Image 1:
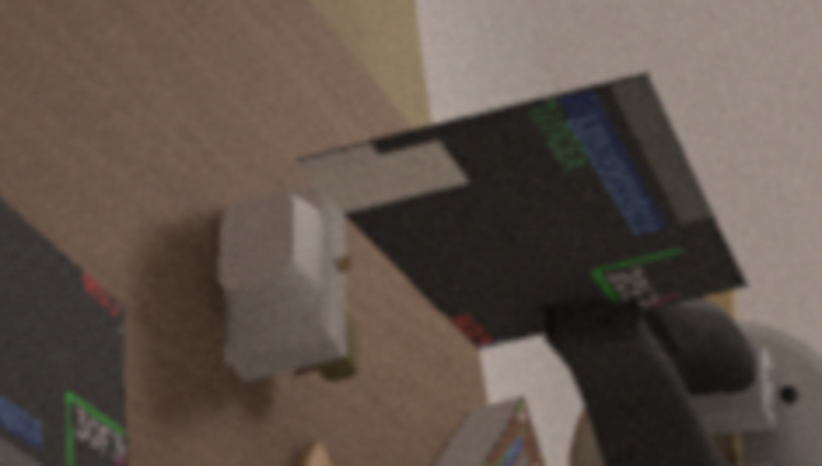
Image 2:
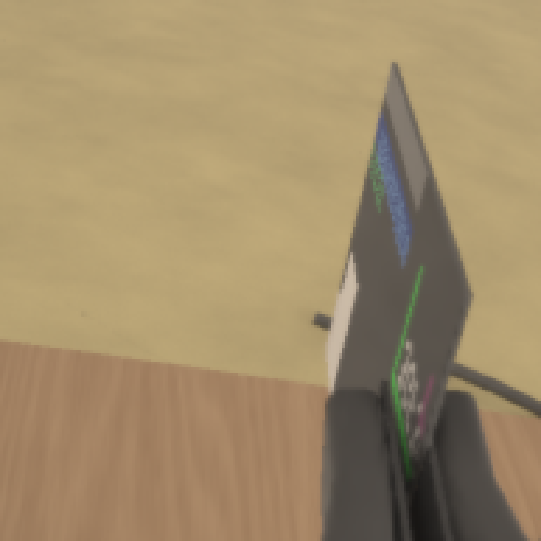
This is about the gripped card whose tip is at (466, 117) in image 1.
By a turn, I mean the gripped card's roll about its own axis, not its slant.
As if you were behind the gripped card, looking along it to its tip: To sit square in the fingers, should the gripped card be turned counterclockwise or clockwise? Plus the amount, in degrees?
counterclockwise, 9°
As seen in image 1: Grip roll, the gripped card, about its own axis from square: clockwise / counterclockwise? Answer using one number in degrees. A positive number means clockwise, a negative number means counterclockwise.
-9
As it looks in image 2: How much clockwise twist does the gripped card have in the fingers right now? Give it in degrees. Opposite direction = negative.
9
